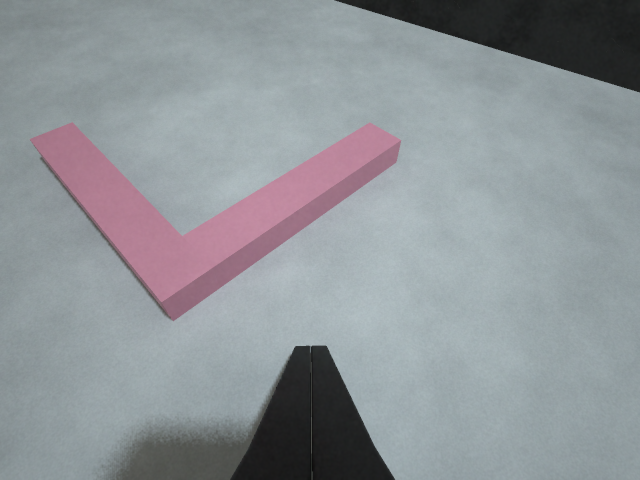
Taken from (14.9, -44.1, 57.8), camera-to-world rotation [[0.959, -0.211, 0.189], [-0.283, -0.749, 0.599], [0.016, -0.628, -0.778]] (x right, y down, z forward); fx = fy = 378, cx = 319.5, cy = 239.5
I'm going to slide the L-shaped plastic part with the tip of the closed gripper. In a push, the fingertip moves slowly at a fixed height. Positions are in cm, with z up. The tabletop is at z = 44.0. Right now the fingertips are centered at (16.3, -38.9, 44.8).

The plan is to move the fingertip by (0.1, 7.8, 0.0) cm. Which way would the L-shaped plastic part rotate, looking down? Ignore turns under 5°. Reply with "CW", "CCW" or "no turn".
CCW

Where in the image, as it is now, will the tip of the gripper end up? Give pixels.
(270, 201)

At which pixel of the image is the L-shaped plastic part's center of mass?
(206, 199)

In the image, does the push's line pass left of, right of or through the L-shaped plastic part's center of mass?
Right of it
